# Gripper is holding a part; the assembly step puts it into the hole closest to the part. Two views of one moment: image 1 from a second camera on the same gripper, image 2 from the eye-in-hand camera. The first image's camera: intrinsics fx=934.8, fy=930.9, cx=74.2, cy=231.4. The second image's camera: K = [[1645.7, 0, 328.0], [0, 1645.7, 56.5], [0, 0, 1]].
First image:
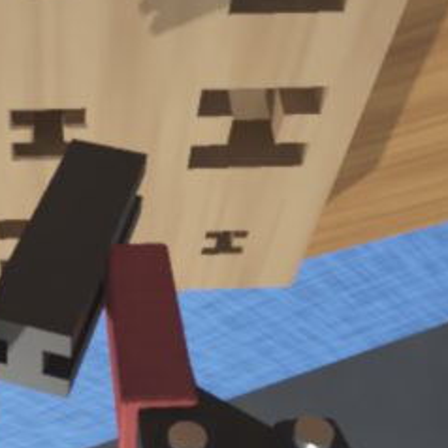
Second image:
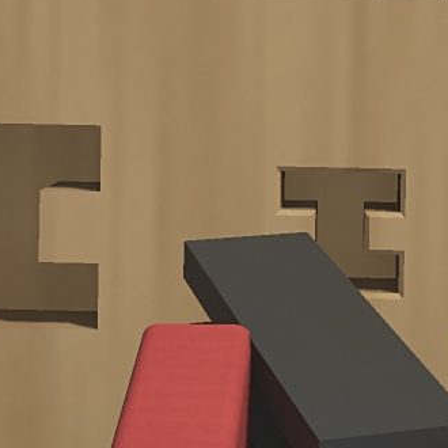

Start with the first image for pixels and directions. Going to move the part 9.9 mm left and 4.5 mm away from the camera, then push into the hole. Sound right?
No. Swing the part's rear end 19 deg right and 16 deg away from the camera, pivoting on its tip. Then make that move, and push it straight in.
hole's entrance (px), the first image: (49, 135)
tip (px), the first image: (107, 176)
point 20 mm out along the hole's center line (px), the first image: (52, 224)
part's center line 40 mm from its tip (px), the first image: (31, 342)
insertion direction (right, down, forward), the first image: [-0.05, -0.83, 0.56]
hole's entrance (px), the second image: (339, 232)
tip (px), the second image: (244, 295)
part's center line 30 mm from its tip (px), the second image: (339, 430)
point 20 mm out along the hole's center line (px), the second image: (338, 255)
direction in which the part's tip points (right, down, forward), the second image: [-0.32, -0.25, 0.91]
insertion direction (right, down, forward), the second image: [0.01, -0.01, 1.00]
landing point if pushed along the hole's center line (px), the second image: (252, 276)
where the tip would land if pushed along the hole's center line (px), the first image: (102, 115)
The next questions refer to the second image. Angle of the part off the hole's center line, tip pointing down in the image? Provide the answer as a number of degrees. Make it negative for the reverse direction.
-14
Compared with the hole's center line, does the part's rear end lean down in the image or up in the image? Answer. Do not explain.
down
